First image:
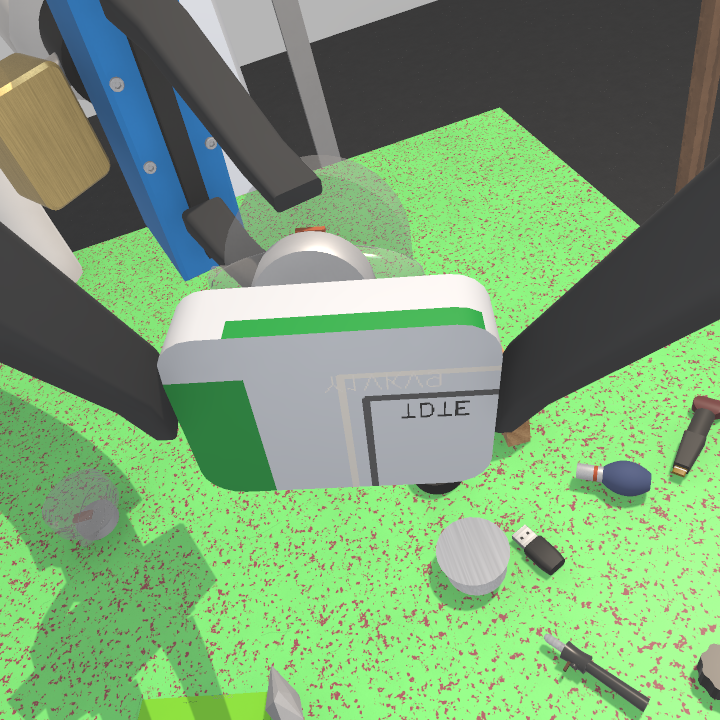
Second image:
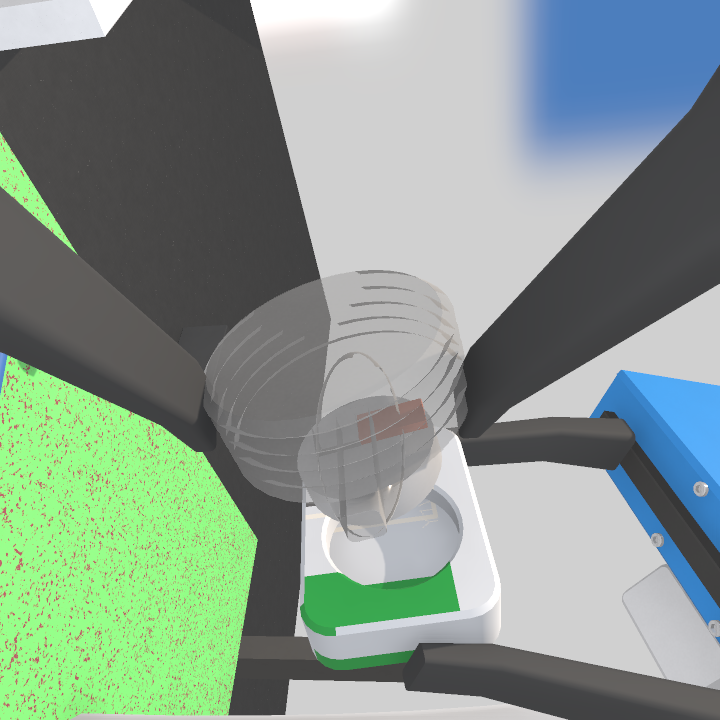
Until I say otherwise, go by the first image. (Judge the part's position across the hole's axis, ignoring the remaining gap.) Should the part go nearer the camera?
Yes

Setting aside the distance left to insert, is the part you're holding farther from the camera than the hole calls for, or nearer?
Farther

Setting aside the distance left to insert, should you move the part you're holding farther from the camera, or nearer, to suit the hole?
Nearer

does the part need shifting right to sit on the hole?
yes

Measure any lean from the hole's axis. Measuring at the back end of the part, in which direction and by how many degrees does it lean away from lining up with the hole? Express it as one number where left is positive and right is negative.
-2°

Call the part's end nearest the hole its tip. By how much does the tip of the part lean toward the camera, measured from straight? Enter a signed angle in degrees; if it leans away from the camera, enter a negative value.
9°
